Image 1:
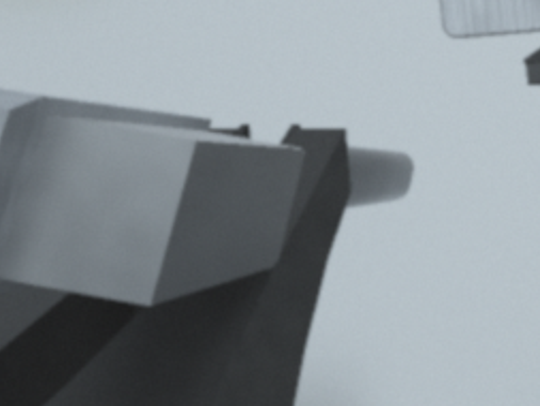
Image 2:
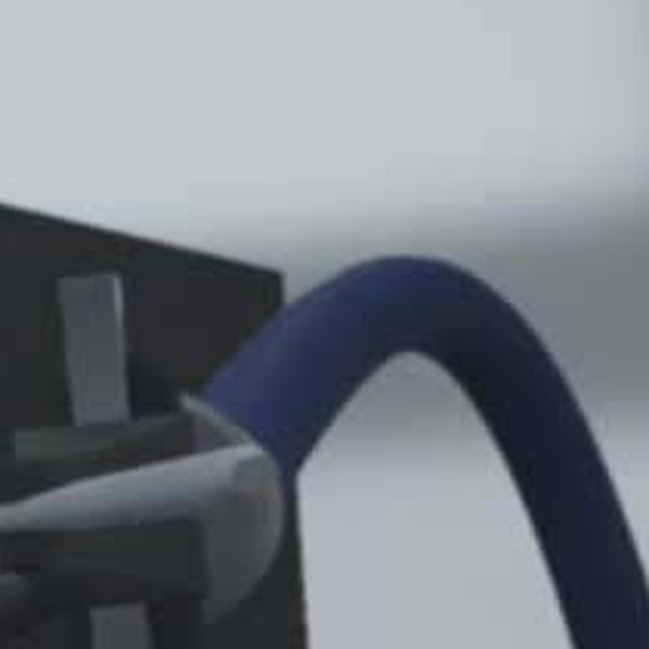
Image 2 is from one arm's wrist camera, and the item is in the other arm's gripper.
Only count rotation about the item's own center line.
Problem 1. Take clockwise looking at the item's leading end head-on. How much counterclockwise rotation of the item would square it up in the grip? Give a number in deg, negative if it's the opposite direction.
-9
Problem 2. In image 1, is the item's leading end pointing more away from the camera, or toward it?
Away
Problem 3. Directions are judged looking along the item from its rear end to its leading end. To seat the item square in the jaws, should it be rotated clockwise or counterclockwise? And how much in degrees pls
Counterclockwise, 9°
